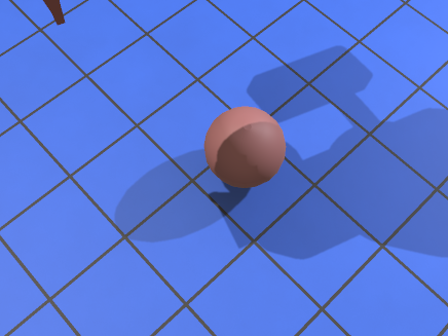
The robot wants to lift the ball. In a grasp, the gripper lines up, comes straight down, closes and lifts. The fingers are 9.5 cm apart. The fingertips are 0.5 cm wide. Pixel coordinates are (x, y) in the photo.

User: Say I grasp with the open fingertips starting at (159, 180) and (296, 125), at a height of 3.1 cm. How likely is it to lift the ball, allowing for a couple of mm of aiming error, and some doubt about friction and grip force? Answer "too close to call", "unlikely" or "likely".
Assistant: likely
